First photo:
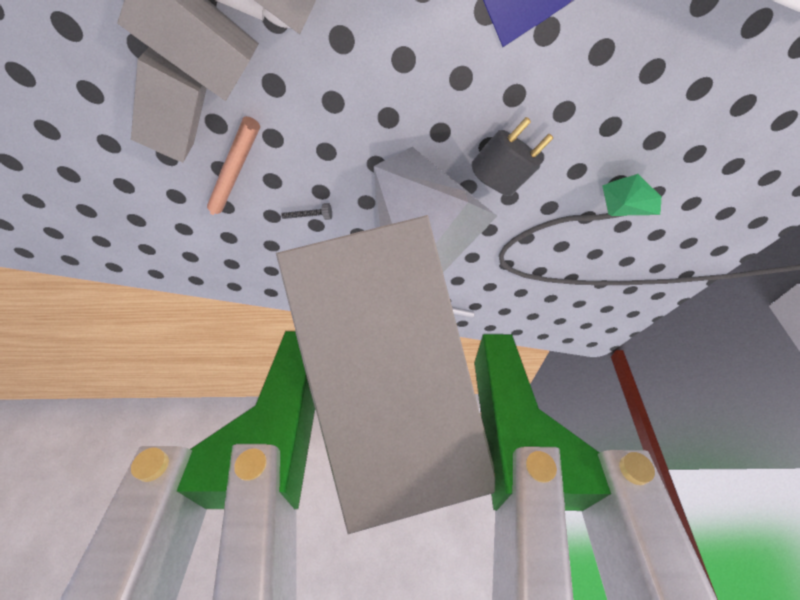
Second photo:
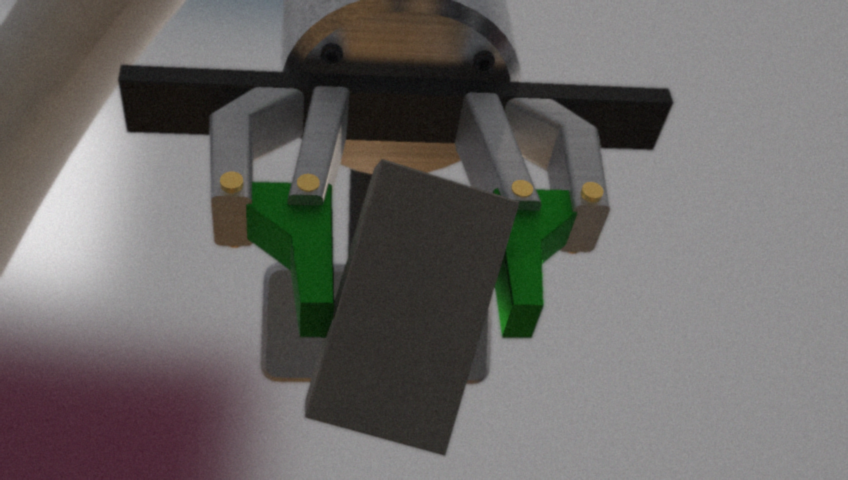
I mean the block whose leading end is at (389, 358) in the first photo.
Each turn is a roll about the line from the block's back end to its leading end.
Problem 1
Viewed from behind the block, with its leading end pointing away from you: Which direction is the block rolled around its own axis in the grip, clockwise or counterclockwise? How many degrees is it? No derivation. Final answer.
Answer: Counterclockwise, 15.6°
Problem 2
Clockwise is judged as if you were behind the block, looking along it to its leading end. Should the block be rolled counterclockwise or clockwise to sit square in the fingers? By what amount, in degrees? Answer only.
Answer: Clockwise, 15.6°
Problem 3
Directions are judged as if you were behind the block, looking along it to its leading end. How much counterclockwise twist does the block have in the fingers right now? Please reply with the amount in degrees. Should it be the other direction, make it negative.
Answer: 15.6
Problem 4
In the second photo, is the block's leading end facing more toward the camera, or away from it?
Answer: Toward
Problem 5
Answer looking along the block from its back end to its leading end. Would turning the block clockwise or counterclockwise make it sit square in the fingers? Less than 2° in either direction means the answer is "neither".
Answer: Clockwise
